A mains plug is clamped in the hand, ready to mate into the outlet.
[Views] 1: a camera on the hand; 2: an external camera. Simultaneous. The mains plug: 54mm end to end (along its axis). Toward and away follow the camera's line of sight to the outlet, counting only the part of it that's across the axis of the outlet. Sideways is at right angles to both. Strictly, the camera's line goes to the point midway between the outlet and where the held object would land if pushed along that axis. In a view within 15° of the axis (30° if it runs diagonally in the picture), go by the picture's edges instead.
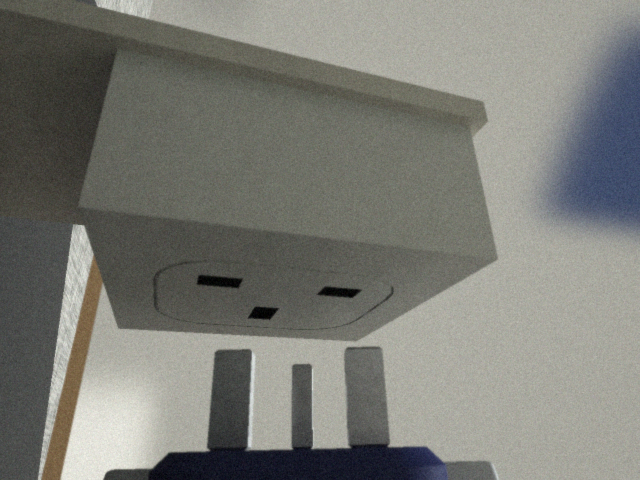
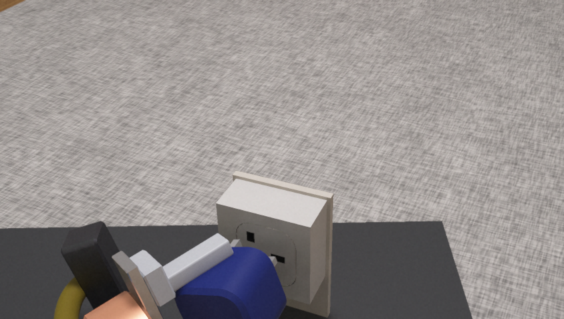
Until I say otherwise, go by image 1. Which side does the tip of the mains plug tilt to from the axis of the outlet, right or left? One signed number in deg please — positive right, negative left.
0
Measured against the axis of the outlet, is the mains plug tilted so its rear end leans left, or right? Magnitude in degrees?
0°
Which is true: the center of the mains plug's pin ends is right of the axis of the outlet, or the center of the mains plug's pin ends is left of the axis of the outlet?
right
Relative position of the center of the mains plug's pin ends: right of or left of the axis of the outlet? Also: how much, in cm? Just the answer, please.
right, 0.61 cm
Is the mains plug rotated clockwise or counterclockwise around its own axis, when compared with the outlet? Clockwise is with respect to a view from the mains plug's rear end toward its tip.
counterclockwise
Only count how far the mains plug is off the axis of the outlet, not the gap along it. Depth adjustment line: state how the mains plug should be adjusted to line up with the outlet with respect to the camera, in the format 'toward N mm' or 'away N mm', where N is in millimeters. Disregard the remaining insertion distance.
toward 2.3 mm
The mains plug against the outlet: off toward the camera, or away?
away
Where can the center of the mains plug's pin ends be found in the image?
[301, 360]
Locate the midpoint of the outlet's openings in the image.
[270, 302]
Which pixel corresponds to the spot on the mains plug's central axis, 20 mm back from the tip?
[301, 477]
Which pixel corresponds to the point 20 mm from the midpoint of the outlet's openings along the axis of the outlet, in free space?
[267, 411]
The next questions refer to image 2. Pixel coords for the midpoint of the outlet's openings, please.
[266, 255]
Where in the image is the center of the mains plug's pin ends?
[259, 258]
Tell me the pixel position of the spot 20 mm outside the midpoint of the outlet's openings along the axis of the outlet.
[251, 277]
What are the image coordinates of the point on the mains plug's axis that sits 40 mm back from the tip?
[227, 306]
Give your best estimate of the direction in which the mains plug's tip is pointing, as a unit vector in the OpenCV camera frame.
[0.39, -0.52, 0.76]
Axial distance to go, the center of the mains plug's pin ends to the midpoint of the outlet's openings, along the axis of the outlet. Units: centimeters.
1.07 cm
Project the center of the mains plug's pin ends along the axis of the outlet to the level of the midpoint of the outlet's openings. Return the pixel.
[266, 247]
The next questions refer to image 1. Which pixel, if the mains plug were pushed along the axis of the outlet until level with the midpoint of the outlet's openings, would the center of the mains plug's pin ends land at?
[301, 306]
